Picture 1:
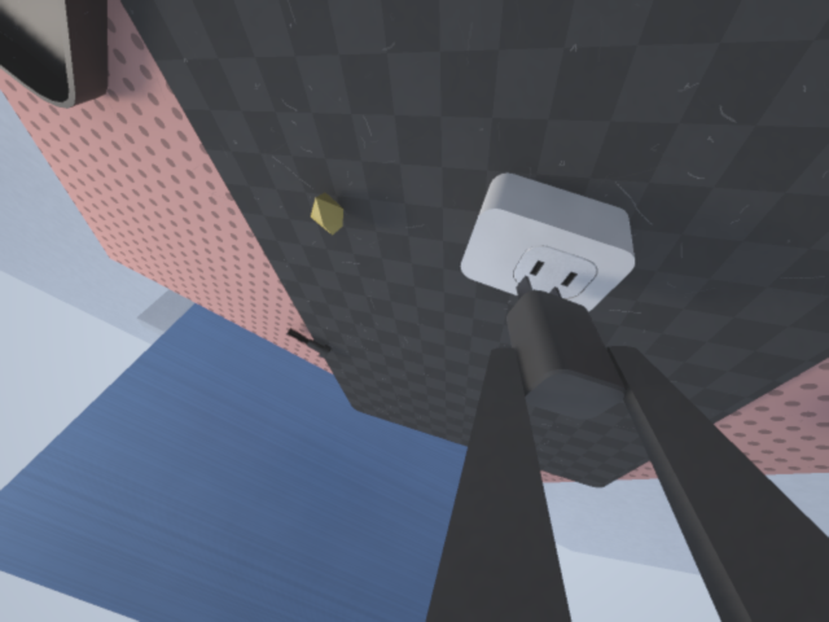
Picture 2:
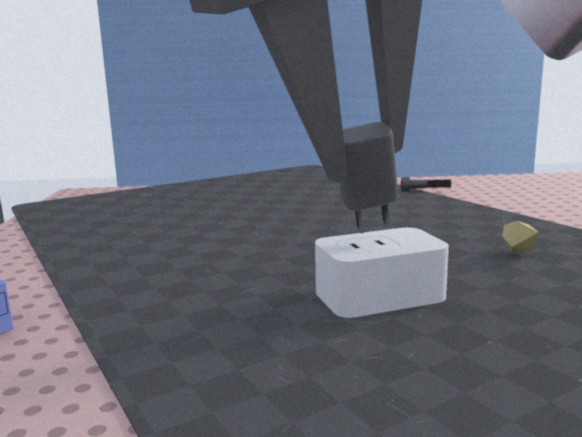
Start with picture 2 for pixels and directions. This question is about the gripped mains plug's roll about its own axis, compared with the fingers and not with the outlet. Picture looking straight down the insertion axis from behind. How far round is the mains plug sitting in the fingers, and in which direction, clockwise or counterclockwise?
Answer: 27.0° clockwise
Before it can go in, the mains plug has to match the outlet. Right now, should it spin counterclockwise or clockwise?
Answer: counterclockwise
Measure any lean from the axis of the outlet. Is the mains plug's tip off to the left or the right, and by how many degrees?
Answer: The right, 6.7°
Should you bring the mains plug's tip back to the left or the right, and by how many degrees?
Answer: The left, 6.7°
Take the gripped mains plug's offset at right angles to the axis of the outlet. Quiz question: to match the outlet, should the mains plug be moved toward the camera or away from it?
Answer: Toward it
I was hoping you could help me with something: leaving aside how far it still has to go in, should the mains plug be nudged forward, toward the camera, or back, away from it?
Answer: forward
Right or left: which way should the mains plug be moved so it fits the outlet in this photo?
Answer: left
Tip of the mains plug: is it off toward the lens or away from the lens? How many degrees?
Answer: Away from the lens, 15.1°
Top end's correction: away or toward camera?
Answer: away
